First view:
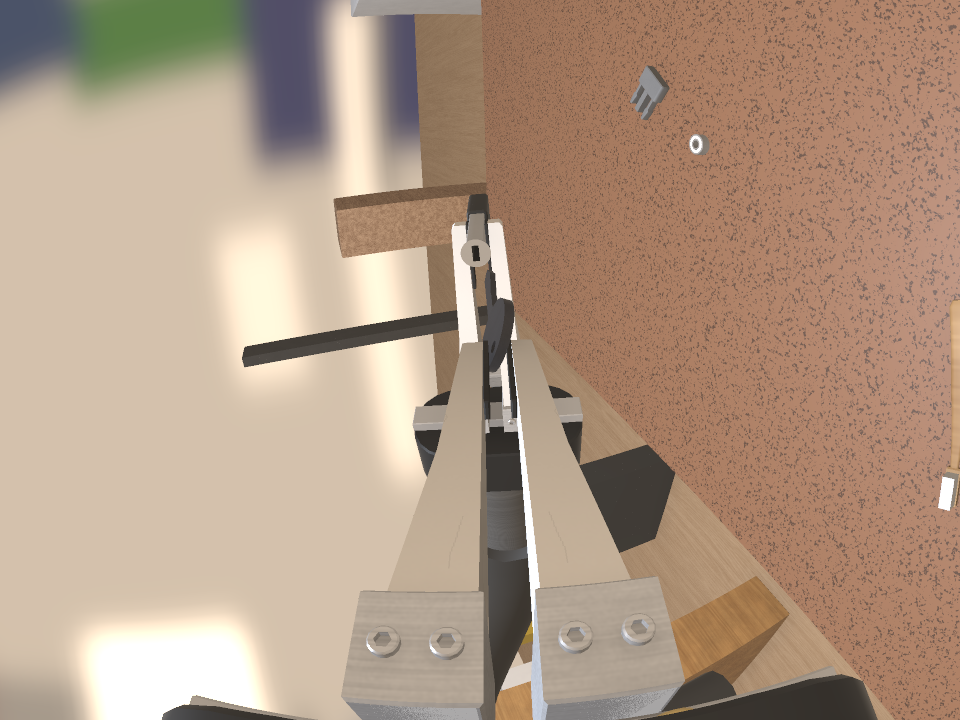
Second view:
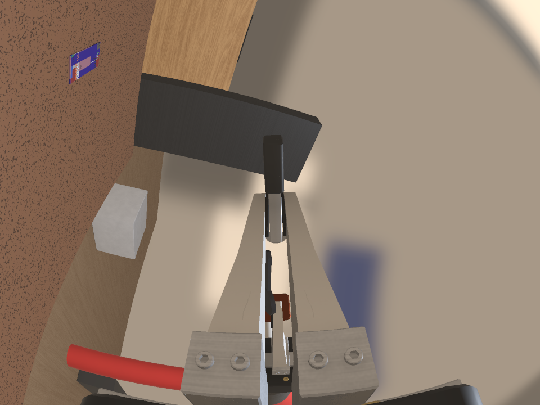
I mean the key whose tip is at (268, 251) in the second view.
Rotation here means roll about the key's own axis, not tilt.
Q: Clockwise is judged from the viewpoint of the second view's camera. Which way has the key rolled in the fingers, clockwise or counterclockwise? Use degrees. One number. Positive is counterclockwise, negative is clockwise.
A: 22
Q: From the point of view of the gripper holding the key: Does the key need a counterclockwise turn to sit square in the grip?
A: Yes
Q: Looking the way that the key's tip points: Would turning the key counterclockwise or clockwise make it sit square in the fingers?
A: Counterclockwise
